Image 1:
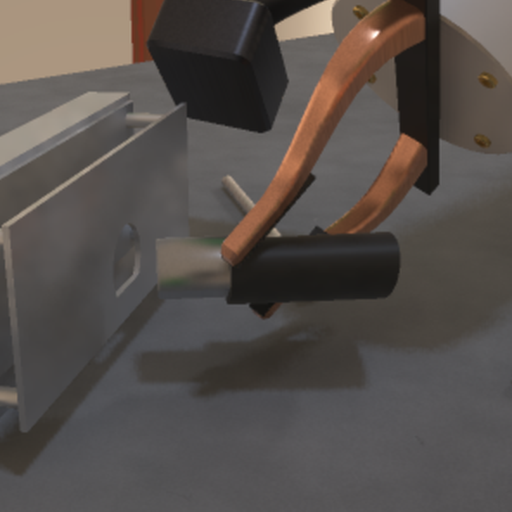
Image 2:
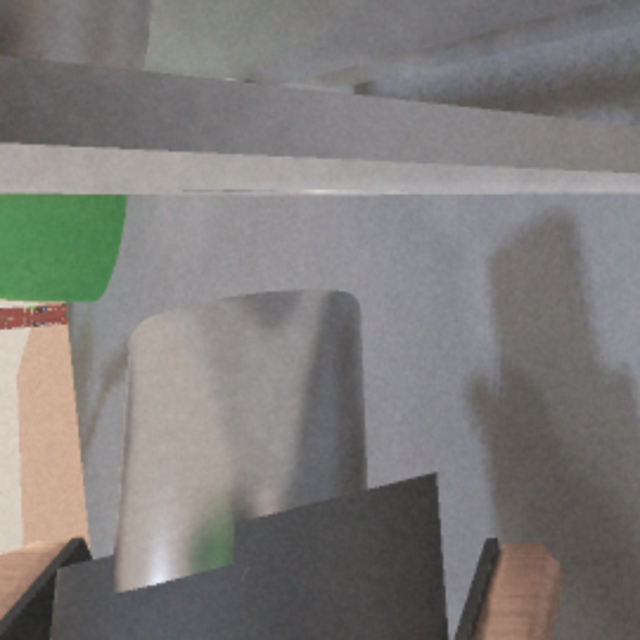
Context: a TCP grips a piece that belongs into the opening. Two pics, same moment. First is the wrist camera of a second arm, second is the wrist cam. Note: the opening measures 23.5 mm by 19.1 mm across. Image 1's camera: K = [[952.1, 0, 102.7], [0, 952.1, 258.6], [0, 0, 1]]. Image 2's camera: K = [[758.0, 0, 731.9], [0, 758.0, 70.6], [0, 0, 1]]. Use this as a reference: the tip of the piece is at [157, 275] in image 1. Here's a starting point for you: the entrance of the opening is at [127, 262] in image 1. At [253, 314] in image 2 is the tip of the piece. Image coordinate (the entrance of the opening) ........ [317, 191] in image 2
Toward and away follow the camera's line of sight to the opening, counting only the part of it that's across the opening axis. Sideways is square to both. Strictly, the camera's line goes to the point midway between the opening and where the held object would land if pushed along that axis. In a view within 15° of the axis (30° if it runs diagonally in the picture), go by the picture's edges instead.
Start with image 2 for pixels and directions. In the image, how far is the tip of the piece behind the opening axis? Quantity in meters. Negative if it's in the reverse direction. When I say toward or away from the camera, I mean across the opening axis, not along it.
0.009
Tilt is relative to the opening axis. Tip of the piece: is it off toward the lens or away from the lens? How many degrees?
Away from the lens, 18°
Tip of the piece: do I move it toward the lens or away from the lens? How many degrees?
Toward the lens, 18°
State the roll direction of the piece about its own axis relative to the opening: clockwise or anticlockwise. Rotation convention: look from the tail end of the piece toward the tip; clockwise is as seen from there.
Clockwise
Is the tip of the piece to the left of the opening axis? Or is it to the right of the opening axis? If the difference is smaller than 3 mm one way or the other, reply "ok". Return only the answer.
Left
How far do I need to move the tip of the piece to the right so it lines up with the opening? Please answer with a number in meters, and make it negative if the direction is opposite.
0.005
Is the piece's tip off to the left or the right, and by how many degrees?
The left, 5°
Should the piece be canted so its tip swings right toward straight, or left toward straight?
Right
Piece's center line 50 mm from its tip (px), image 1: [337, 267]
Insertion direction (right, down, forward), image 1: [-0.93, -0.09, 0.36]
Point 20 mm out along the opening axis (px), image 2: [296, 398]
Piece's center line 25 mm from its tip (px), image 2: [249, 584]
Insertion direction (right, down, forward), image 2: [0.01, -0.98, 0.17]
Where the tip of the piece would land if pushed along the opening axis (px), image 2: [267, 192]
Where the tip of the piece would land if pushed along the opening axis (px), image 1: [114, 271]
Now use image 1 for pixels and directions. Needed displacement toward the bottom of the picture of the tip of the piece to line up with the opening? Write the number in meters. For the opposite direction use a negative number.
-0.003
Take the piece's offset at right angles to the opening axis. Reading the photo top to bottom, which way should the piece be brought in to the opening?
Toward the top
